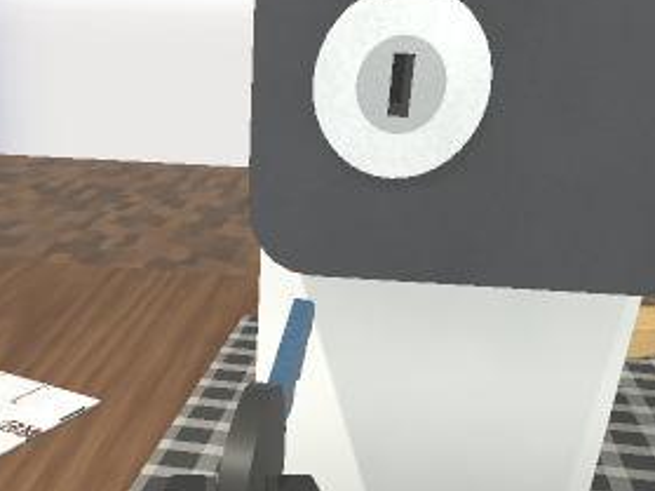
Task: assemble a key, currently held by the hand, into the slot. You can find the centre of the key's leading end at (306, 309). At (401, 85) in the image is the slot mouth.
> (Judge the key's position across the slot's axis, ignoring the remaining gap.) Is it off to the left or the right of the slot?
left

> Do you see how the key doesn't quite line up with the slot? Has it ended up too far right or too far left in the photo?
It's ended up too far left.

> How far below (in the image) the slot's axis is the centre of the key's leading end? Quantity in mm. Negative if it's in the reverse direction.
31.8

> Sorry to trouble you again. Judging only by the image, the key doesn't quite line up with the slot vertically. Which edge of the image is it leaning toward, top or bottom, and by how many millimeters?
Bottom, 31.8 mm

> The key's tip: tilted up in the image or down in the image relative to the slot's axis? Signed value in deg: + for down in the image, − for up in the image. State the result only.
-19.9
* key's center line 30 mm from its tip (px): (266, 439)

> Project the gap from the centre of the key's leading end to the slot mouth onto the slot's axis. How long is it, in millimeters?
Hard to tell when looking along the axis: roughly 16 to 33 mm. A side view would help.
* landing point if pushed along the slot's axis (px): (311, 277)
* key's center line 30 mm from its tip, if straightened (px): (294, 378)
